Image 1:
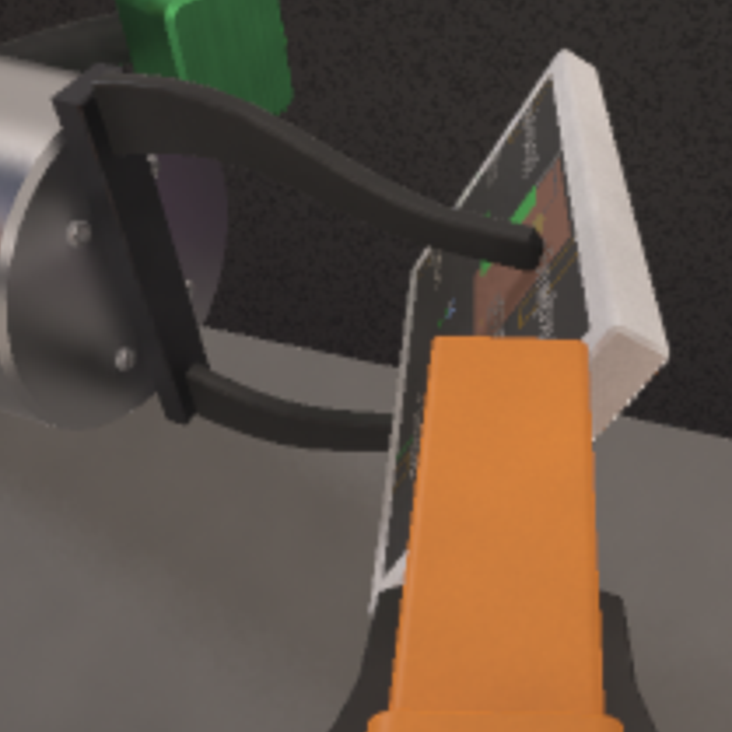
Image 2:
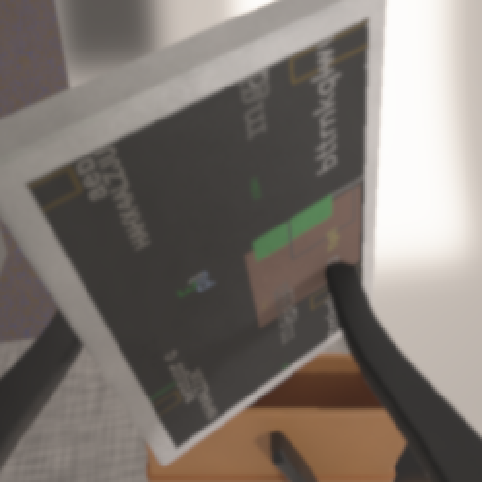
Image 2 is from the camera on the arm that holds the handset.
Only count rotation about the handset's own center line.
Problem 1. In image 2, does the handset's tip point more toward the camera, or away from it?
Away

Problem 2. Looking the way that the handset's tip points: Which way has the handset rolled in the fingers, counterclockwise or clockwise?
Counterclockwise

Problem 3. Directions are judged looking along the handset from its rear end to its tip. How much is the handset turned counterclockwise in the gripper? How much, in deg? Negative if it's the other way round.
31

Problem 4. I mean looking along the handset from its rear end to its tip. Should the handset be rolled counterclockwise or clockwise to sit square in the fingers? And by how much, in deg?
Clockwise, 31°

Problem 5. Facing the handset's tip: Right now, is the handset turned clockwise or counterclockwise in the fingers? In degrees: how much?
Clockwise, 31°
